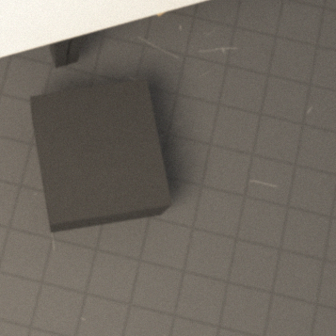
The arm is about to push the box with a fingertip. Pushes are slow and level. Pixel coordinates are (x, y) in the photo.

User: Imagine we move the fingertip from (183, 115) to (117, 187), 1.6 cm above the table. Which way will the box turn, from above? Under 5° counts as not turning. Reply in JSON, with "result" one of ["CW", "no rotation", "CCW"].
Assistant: {"result": "CW"}
